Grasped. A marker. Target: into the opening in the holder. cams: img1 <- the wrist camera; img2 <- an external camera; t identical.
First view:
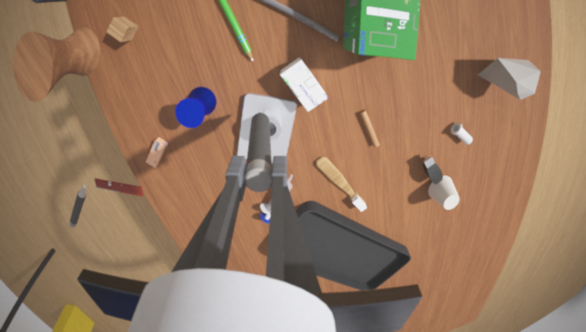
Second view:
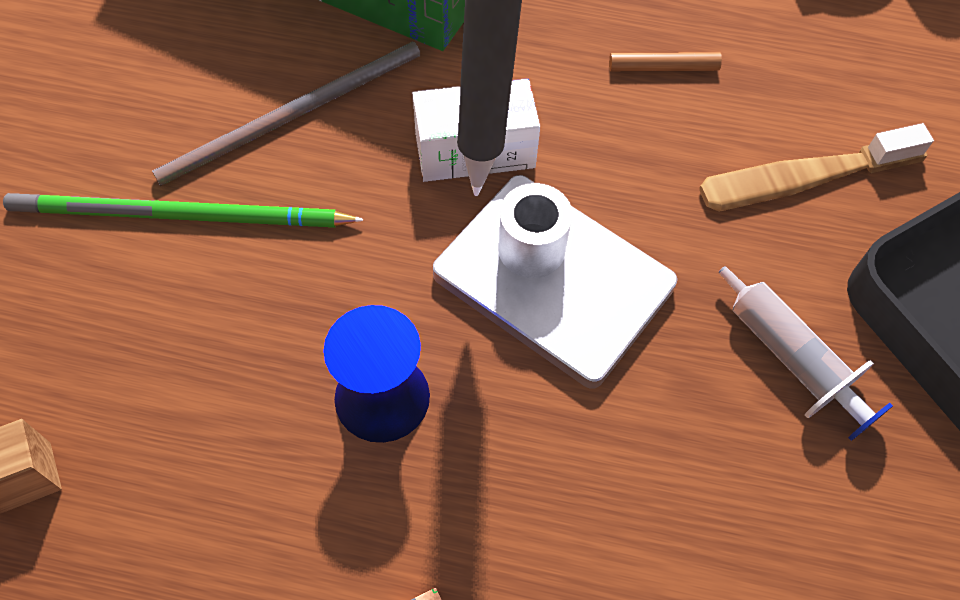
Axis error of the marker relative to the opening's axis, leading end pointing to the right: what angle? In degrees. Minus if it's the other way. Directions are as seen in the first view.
-4
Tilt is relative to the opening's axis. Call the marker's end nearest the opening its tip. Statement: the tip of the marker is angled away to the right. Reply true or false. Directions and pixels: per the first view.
false
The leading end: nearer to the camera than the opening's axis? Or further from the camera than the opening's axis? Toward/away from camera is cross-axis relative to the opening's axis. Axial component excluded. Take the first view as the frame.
nearer
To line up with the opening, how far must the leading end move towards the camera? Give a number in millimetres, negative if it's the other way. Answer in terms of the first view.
-18.9
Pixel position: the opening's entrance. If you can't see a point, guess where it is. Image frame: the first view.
(268, 129)
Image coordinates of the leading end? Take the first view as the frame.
(260, 111)
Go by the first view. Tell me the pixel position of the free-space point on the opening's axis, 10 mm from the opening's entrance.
(267, 133)
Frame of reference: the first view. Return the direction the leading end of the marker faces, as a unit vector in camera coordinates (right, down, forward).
[-0.10, -0.50, 0.86]
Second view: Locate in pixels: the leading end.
(476, 194)
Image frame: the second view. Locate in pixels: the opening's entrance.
(536, 213)
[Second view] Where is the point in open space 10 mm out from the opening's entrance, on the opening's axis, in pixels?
(538, 197)
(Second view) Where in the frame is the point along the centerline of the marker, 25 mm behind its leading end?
(480, 148)
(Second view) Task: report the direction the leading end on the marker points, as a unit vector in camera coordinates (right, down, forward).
[-0.05, 0.52, 0.85]
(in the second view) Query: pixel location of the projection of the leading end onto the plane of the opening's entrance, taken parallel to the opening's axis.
(476, 203)
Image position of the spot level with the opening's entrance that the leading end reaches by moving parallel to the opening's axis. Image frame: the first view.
(261, 109)
